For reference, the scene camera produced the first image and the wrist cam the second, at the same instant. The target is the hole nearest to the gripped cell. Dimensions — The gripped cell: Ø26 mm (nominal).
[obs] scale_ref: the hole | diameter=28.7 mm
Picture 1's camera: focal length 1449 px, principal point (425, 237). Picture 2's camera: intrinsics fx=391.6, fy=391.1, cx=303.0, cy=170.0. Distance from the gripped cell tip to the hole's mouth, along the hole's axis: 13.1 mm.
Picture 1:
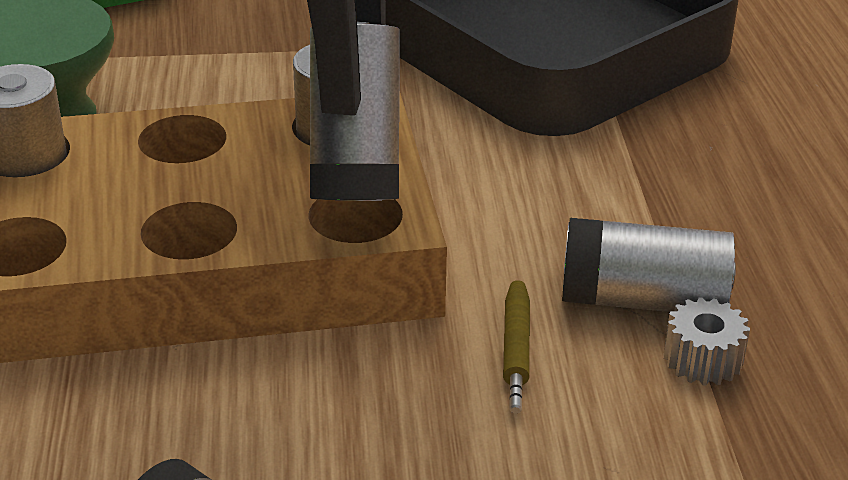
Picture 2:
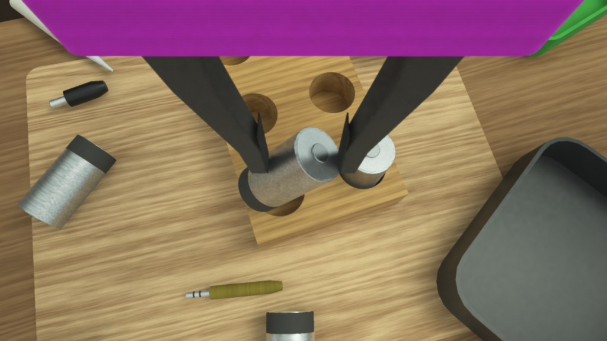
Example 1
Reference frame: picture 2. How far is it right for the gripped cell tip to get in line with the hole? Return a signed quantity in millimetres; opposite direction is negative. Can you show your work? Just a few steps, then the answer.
Lower end at (259, 188), hole at (279, 191)
Gap along the axis ≈ 13.1 mm
Pushed straight in, it lands at (261, 194)
Its miss has a component of 18.3 px left
Scale that way ≈ 1.79 px/mm
Offset = 18.3 / 1.79 = 10.2 mm
Final answer: +10.2

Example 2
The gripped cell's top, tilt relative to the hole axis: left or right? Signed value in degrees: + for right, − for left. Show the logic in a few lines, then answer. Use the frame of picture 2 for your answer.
Lower end at (259, 188)
50 mm back along its center line: (319, 153)
If it were straight, that would be at (252, 155)
The difference has a component of 66.2 px right
At about 2.38 px/mm, that's 66.2 / 2.38 = 27.8 mm
Its top leans asin(27.8 / 50) = 34° that way, so its lower end points left
Final answer: +34

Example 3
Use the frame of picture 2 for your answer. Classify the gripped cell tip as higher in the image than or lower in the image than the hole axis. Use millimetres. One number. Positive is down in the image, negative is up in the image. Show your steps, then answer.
Lower end at (259, 188), hole at (279, 191)
Gap along the axis ≈ 13.1 mm
Pushed straight in, it lands at (261, 194)
Its miss has a component of 3.4 px down in the image
Scale that way ≈ 1.72 px/mm
Offset = 3.4 / 1.72 = 2.0 mm
Final answer: +2.0

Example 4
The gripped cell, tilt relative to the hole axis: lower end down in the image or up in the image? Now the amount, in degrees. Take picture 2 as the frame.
down, 5°

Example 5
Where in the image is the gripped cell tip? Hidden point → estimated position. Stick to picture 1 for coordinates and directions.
(354, 199)

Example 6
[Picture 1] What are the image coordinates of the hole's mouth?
(355, 214)

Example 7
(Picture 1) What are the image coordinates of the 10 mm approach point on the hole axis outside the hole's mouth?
(355, 187)

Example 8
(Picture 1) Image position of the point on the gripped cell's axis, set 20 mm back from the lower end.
(354, 130)

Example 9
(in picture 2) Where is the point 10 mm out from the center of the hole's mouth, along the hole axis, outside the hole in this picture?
(279, 186)

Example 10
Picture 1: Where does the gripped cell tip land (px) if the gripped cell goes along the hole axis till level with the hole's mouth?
(355, 235)
